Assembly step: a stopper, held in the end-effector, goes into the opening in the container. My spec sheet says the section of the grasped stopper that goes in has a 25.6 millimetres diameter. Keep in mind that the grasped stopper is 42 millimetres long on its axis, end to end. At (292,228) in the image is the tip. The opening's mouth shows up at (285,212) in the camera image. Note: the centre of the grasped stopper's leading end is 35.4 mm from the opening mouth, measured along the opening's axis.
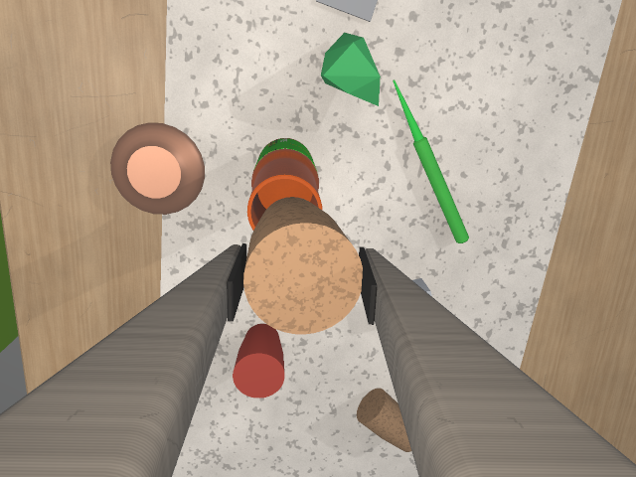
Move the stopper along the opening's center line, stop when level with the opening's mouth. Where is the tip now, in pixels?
(291,201)
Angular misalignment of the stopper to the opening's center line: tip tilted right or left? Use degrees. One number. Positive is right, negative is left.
-3
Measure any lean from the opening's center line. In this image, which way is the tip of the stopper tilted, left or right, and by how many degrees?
Left, 3 degrees
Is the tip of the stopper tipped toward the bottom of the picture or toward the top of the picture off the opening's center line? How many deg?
0°
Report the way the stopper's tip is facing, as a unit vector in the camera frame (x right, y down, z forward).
[-0.12, -0.30, 0.95]
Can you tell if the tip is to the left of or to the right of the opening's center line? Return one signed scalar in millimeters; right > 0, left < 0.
2.3
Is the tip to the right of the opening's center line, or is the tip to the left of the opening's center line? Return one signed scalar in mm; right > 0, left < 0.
2.3
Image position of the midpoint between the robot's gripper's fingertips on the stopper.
(302,261)
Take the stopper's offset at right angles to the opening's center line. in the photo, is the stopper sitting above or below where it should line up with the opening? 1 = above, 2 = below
1
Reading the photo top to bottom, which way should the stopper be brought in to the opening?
Toward the bottom
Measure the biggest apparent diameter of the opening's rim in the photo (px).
68 px
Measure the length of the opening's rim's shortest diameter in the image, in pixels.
65 px
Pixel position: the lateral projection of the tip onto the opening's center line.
(284,240)
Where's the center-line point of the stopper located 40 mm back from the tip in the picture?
(303,277)
